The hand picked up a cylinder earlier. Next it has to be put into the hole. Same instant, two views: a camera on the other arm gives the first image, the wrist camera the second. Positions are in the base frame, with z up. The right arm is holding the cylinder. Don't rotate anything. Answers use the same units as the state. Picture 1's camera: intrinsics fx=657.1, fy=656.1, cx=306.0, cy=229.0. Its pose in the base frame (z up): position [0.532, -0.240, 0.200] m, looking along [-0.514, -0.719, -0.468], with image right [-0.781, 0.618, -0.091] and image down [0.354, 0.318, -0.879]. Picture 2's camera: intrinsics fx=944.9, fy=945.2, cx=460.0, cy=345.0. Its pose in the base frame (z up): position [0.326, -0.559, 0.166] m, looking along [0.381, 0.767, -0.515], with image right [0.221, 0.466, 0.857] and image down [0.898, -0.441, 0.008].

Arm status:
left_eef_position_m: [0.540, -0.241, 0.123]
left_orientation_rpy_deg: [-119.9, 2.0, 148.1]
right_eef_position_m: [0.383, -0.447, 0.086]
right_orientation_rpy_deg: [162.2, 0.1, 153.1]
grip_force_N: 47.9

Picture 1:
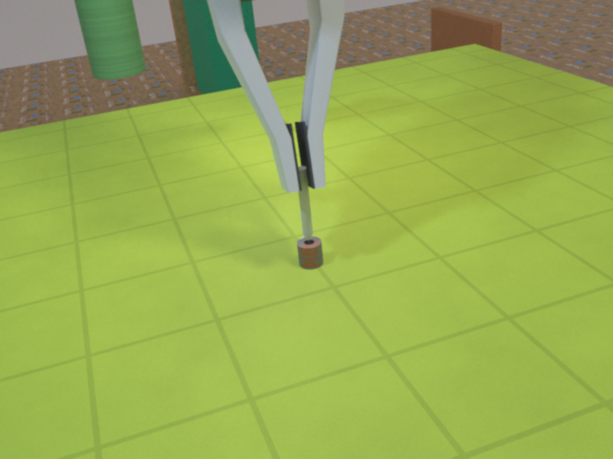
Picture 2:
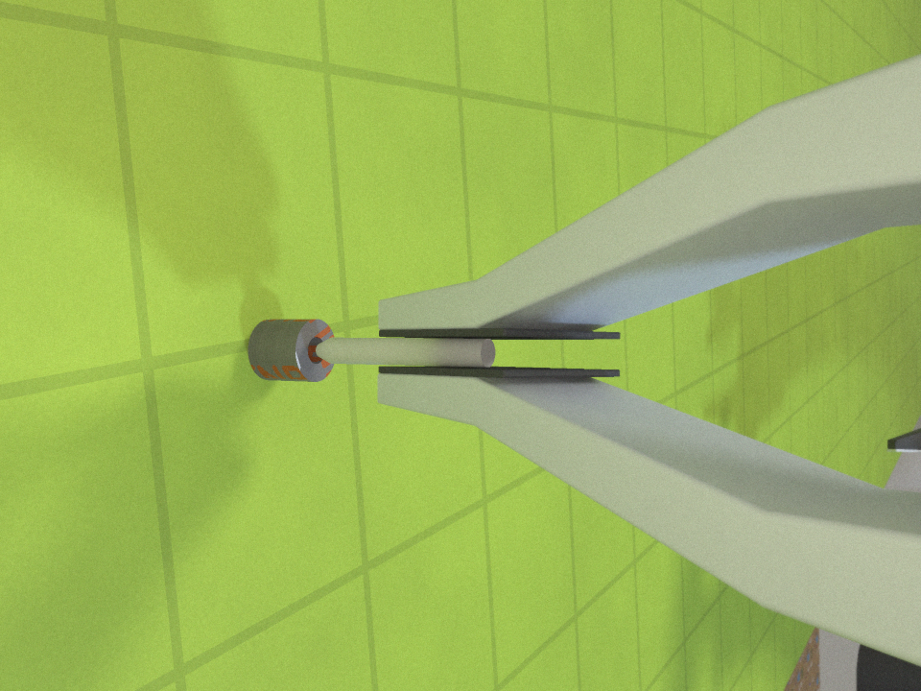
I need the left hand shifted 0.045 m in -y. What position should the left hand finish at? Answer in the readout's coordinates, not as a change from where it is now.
[0.540, -0.286, 0.123]
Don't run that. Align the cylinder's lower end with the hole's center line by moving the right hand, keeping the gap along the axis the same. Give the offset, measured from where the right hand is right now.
[0.000, 0.001, 0.000]
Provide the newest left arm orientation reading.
[-119.9, 2.0, 148.1]
